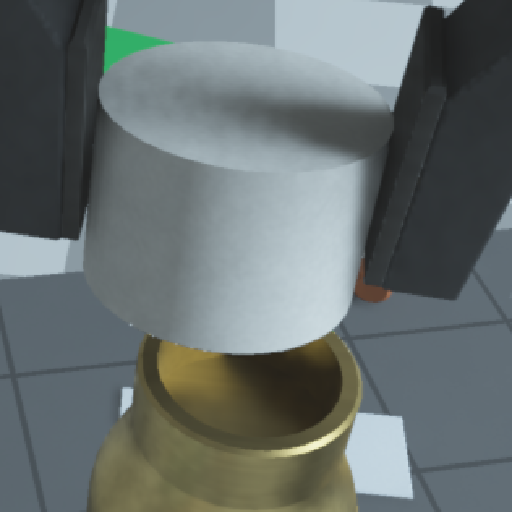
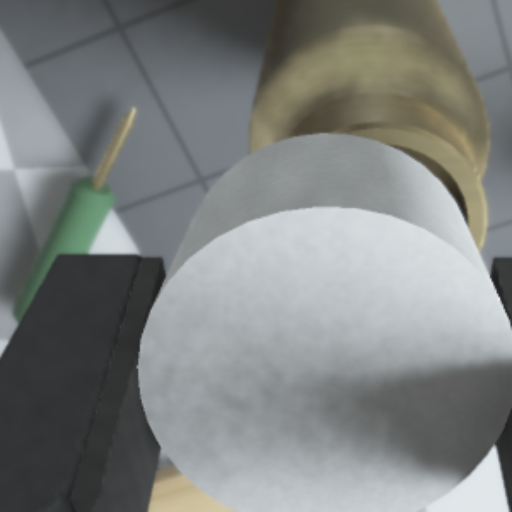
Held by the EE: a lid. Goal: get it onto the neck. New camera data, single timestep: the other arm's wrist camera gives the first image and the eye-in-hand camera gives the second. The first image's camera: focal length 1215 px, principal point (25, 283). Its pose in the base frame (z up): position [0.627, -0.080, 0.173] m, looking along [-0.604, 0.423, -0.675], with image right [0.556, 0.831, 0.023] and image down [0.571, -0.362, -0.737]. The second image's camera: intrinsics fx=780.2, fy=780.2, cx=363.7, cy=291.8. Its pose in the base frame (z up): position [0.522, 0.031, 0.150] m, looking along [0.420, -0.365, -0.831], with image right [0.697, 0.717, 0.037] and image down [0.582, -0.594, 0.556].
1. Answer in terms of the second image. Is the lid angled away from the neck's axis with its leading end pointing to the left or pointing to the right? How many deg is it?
0°
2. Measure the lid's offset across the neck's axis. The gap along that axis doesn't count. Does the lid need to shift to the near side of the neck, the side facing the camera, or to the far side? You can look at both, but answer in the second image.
far
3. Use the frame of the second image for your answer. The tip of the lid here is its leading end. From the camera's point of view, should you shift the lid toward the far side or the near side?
The far side
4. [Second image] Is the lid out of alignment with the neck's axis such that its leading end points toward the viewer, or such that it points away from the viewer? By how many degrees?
8° away
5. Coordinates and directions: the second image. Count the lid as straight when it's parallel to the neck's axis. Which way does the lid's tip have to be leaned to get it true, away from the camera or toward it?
Toward
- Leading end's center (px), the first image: (215, 273)
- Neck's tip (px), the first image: (249, 367)
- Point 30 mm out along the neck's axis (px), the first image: (291, 169)
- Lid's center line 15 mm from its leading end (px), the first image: (234, 159)
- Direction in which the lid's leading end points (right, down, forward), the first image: [-0.05, 0.82, 0.57]
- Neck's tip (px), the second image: (377, 229)
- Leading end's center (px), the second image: (329, 275)
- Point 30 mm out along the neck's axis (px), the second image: (394, 390)
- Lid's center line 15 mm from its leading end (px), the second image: (329, 343)
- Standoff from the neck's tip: 12.8 mm
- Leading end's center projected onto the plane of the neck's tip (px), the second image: (329, 218)
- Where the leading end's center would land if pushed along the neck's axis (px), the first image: (202, 350)
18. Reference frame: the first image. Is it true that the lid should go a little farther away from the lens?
No
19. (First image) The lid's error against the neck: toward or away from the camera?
Away
